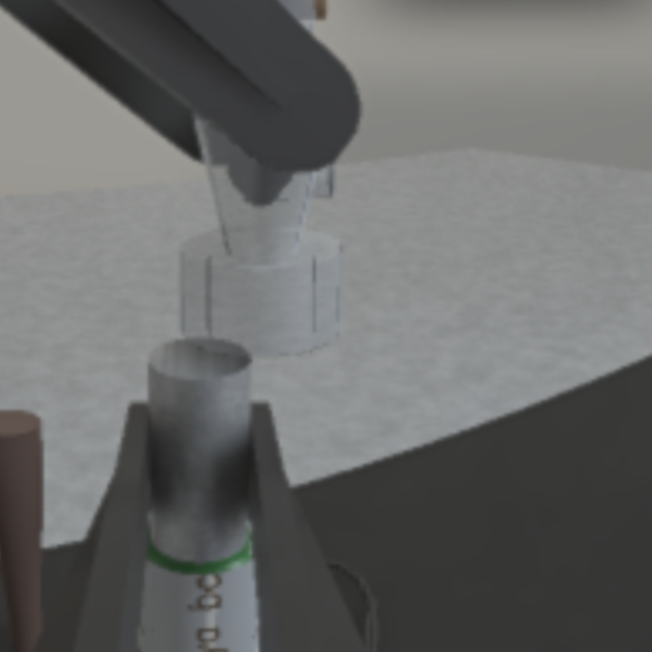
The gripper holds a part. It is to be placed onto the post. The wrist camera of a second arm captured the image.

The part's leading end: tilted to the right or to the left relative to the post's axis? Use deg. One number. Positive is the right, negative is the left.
1

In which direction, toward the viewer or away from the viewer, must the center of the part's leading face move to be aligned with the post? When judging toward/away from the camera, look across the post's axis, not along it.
toward

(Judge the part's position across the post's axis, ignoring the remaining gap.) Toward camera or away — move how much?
6 mm toward the camera.

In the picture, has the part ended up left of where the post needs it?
No

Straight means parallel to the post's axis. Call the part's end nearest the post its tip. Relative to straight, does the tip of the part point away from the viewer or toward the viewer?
toward
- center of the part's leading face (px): (260, 329)
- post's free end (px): (199, 357)
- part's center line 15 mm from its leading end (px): (261, 212)
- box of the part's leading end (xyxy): [180, 303, 341, 358]
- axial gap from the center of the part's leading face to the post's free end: 1 mm
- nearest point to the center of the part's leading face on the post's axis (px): (199, 348)
